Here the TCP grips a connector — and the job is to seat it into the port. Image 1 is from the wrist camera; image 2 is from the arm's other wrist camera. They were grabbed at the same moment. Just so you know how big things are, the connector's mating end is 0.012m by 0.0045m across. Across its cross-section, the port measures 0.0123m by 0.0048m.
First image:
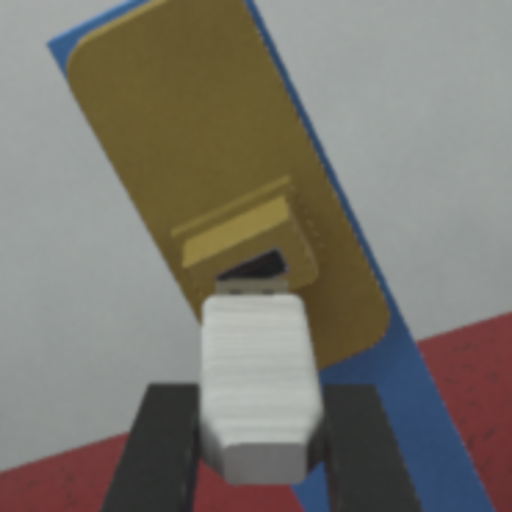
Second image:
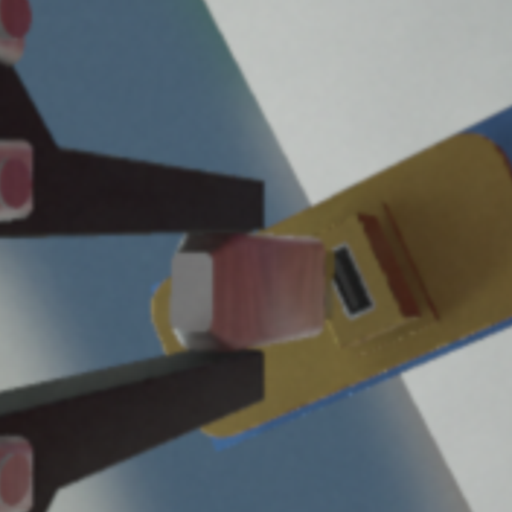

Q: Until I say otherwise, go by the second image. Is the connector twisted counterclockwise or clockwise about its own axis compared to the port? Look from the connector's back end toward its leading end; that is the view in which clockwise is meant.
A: Clockwise
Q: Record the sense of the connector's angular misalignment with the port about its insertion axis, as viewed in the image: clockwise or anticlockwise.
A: clockwise
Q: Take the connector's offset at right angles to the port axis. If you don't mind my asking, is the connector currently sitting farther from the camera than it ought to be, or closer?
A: farther
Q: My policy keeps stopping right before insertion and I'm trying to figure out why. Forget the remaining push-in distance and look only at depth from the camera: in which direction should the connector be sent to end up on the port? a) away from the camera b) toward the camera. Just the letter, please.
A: b
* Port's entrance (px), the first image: [252, 273]
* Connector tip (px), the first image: [250, 291]
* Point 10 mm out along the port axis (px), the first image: [253, 295]
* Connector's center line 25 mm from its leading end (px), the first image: [256, 358]
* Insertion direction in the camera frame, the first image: [-0.04, -0.34, 0.94]
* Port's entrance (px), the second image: [348, 281]
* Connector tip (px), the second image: [321, 285]
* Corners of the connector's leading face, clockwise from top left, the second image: [310, 250], [334, 250], [333, 320], [308, 318]
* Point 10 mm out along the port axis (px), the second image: [331, 281]
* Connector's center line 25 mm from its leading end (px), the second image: [270, 287]
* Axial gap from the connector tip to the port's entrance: 11.5 mm
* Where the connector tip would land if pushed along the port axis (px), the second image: [341, 283]
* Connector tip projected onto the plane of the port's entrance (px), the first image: [248, 266]
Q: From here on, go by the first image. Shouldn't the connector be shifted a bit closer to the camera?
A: No
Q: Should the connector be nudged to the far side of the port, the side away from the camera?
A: Yes
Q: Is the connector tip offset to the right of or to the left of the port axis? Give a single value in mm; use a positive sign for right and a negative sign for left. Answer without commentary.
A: -0.5
